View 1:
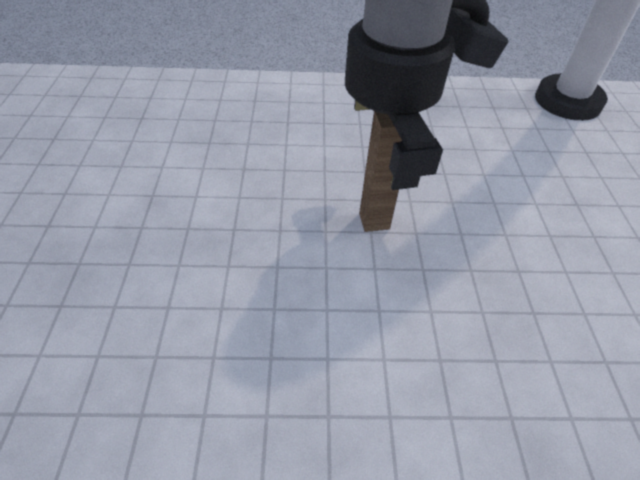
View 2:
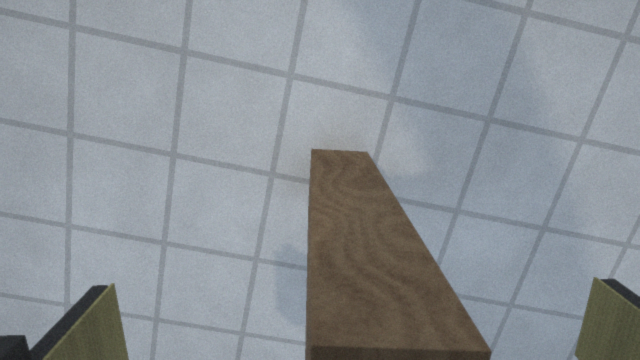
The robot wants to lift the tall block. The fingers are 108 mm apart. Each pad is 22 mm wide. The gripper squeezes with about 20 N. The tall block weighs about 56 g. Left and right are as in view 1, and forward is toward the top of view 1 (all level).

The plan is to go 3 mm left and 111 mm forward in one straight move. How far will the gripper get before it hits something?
About 39 mm
